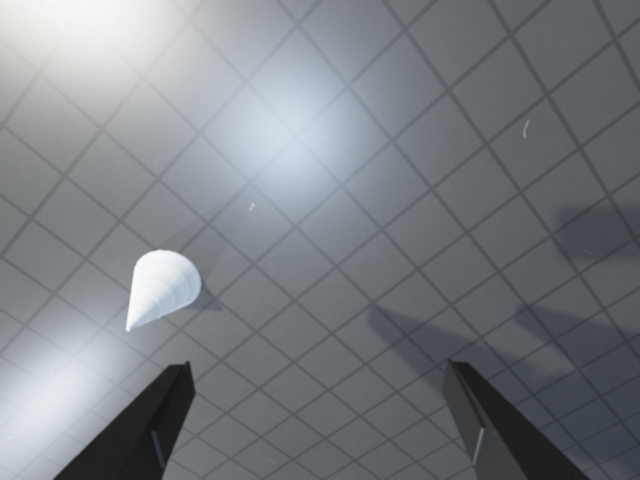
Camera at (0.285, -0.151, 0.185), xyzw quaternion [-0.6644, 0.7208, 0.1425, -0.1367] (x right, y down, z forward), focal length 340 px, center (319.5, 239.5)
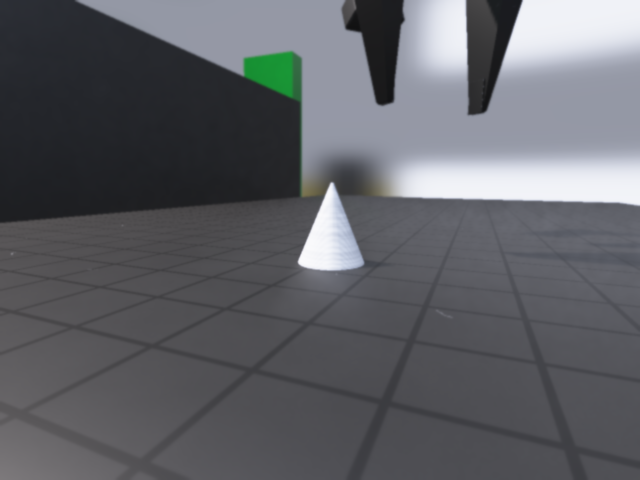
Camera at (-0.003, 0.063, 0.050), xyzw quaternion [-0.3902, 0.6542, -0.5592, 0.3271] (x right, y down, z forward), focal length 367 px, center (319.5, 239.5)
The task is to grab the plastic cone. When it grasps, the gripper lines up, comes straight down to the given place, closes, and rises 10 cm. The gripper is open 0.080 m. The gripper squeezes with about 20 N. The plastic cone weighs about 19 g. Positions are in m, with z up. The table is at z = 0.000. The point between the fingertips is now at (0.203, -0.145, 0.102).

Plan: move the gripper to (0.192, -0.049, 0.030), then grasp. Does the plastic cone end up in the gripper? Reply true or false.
true
